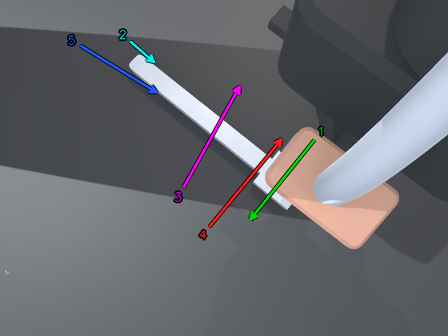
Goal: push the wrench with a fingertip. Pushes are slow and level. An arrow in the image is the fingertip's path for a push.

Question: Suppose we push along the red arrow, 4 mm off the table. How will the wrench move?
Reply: It slides, and turns counterclockwise by about 25° (seen from above).
